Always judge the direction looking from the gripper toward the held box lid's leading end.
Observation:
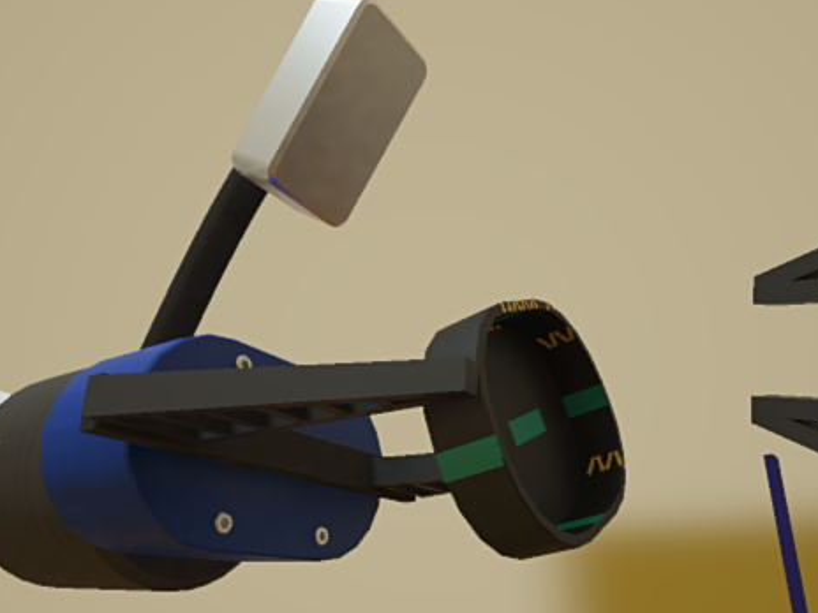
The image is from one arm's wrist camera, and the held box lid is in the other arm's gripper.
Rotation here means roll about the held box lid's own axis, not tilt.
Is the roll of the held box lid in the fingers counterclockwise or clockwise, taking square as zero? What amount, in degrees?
clockwise, 24°
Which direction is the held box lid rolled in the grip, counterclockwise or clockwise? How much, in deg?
clockwise, 24°
